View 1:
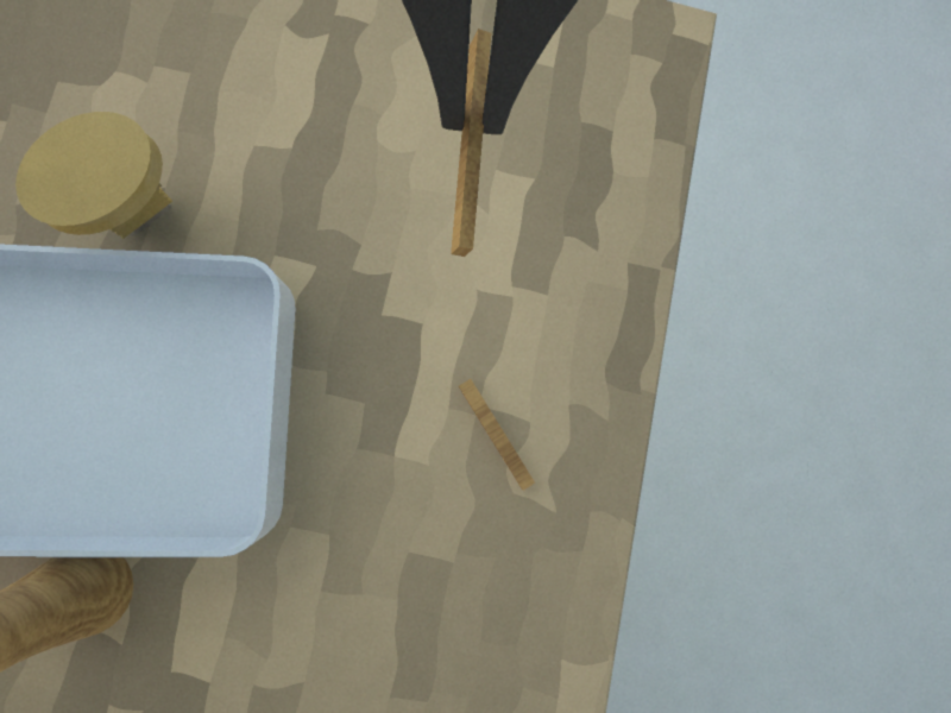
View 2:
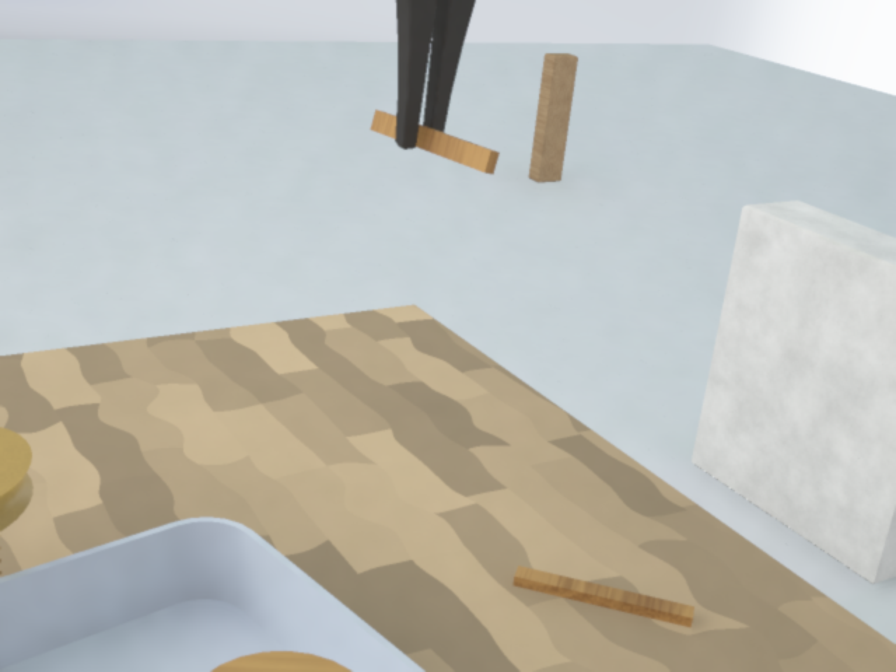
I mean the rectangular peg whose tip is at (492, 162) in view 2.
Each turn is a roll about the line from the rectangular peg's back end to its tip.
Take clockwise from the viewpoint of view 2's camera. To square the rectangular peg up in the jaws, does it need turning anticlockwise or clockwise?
anticlockwise
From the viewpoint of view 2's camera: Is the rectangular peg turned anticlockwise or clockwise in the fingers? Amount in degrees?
clockwise, 16°
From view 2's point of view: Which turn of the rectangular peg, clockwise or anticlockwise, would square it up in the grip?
anticlockwise
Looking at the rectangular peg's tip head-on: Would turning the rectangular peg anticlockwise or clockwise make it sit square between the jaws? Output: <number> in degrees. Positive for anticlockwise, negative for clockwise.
16
